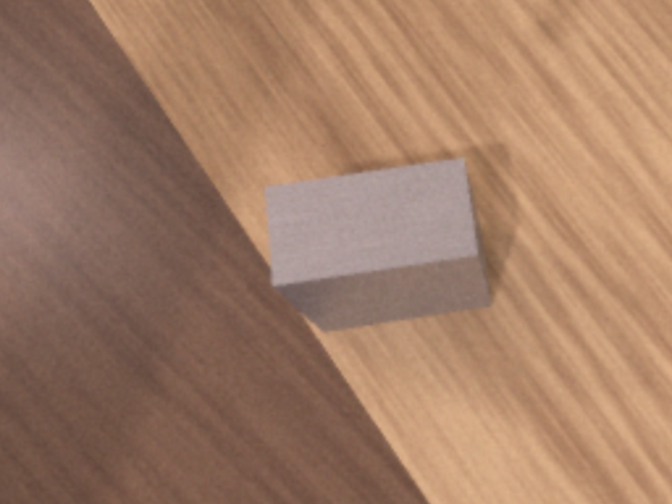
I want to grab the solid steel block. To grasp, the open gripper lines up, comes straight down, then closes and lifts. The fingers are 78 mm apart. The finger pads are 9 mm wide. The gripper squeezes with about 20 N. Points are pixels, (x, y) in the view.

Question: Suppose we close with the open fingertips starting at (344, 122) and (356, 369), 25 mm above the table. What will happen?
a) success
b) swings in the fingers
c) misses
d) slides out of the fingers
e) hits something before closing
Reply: a
